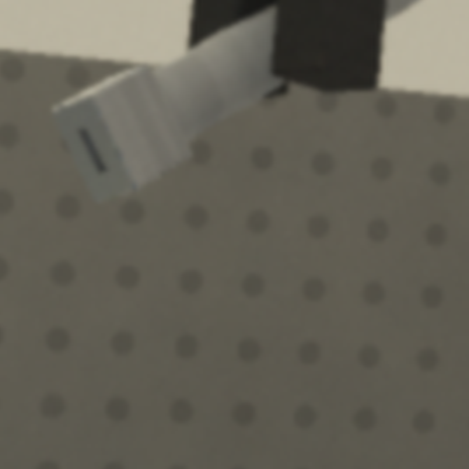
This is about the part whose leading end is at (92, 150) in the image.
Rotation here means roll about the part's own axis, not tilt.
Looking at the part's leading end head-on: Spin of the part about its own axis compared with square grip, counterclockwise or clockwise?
Counterclockwise
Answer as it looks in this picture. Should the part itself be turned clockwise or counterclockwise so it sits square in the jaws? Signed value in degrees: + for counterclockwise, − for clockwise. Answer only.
-11
